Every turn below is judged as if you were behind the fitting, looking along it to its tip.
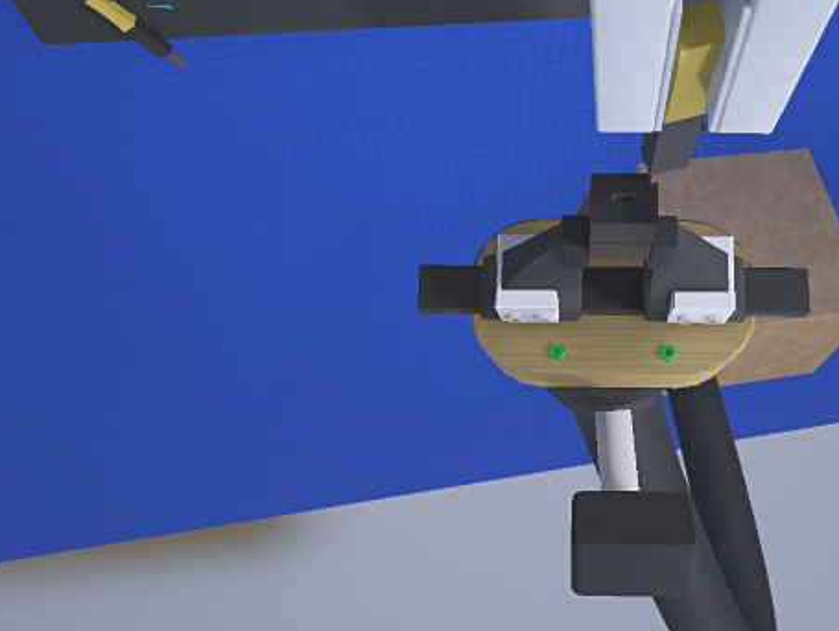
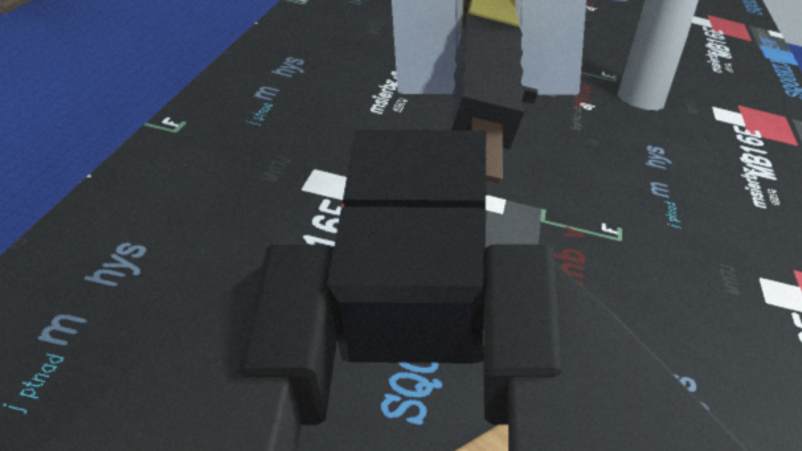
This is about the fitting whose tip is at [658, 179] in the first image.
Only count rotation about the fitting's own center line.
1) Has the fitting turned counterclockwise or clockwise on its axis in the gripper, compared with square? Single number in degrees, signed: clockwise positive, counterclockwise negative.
-16.1

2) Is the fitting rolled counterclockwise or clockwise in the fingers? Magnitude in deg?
16.1° counterclockwise
